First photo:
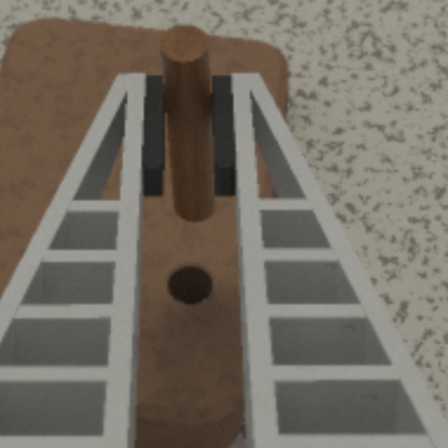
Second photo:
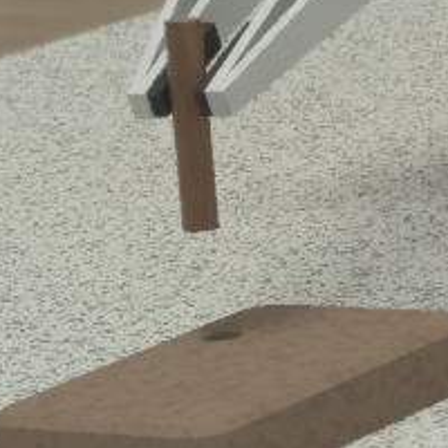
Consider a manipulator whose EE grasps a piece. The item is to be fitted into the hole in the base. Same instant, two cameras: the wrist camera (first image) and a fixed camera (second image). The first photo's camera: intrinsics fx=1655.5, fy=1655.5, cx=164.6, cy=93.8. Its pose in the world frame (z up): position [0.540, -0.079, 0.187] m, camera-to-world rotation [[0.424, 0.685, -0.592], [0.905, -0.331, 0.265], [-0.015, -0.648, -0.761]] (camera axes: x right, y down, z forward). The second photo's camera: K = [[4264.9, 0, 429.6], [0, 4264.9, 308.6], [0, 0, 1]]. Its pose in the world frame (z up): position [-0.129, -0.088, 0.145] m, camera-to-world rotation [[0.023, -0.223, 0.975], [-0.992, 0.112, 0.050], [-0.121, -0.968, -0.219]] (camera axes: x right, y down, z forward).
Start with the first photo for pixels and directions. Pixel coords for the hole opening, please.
(190, 283)
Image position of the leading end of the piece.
(195, 204)
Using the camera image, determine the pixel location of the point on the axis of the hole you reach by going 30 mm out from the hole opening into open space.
(189, 128)
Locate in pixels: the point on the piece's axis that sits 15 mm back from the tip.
(189, 125)
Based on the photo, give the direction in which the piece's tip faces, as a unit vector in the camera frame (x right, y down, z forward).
[0.05, 0.63, 0.78]
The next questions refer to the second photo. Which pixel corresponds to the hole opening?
(222, 335)
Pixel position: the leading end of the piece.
(200, 228)
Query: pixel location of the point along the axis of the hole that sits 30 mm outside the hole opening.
(193, 121)
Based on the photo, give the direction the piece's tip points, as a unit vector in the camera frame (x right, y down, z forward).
[0.07, 0.97, 0.21]
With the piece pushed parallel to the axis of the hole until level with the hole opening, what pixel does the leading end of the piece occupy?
(215, 337)
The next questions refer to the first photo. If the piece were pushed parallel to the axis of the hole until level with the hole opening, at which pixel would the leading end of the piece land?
(195, 278)
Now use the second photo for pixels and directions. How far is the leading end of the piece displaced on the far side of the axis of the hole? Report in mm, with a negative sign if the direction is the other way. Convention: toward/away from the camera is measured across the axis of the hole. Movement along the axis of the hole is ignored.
0
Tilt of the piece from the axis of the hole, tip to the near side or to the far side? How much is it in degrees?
0°
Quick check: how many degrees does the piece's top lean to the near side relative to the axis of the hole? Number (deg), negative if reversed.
0
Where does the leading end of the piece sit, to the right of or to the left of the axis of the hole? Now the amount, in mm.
Left, 1 mm
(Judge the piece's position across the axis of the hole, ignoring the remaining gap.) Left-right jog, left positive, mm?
-1 mm
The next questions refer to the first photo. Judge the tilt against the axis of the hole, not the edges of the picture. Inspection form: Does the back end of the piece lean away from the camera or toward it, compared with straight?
The back end leans 2° toward the camera.
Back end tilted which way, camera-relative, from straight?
Toward the camera.
